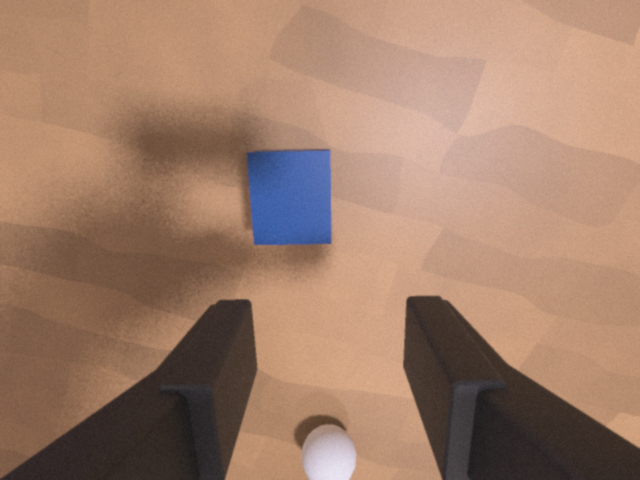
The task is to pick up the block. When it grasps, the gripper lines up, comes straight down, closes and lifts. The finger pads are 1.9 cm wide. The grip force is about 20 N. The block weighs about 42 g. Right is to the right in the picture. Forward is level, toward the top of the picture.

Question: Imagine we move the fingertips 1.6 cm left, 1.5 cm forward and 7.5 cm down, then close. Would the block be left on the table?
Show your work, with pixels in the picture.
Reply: Open fingertips: (251, 220) and (336, 218)
Their height above the table: 1.9 cm
Way in: clear.
The fingers overlap it by 1.6 cm from their tips.
Width at the pads: 3.2 cm
Once gripped, the pads press on it head-on.
Weight: about 42 g
Center of mass: (294, 193), 1.4 cm horizontally from the middle of where it's gripped
The pads can hold that.
Answer: No.
